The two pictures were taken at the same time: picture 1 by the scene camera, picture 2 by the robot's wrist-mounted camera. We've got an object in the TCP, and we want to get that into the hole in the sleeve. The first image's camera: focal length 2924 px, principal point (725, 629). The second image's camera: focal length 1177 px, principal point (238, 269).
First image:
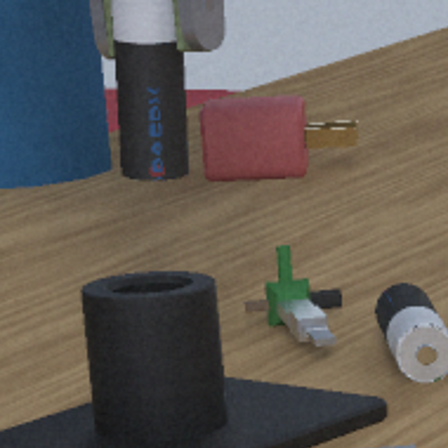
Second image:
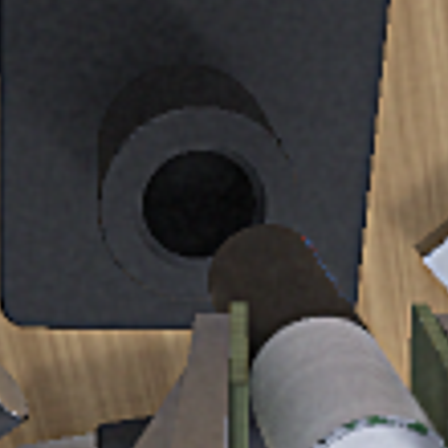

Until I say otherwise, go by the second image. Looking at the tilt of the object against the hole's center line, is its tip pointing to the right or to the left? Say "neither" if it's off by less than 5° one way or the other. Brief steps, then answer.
Tip at (264, 278)
30 mm back along its center line: (320, 386)
If it were straight, that would be at (304, 387)
The difference has a component of 15.7 px to the right
At about 10.01 px/mm, that's 15.7 / 10.01 = 1.6 mm
Its tail end leans asin(1.6 / 30) = 3° that way, so its tip points to the left
Final answer: neither
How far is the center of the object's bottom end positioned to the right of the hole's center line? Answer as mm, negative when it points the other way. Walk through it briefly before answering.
Tip at (264, 278), hole at (200, 208)
Gap along the axis ≈ 24.4 mm
Pushed straight in, it lands at (241, 215)
Its miss has a component of 37.2 px to the right
Scale that way ≈ 7.03 px/mm
Offset = 37.2 / 7.03 = 5.3 mm
Final answer: +5.3
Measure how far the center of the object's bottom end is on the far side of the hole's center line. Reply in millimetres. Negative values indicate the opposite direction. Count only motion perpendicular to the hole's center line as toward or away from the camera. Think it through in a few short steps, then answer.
The second image: tip at (264, 278), hole at (200, 208)
The first image: tip at (155, 174), hole at (148, 284)
Let g be the gap along the axis, d the offset away from the second image's camera, and s the offset to the right in the second image
s ≈ 5.3 mm
In the second image it looks 10.3 mm out along the axis: 0.32 g + 0.95 d - 0.05 s = 10.3
In the first image it looks 22.9 mm out along the axis: 0.98 g - 0.18 d - 0.08 s = 22.9
Solving: g = 24.3 mm, d = 2.9 mm
Final answer: +2.9
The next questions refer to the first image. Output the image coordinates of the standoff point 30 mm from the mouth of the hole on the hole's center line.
(135, 146)
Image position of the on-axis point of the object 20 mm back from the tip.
(150, 80)
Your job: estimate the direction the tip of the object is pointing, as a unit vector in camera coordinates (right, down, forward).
[-0.02, 0.94, 0.34]
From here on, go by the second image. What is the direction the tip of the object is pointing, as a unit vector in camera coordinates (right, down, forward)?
[-0.17, -0.36, 0.92]
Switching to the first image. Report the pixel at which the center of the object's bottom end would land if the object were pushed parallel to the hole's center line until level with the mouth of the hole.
(166, 287)
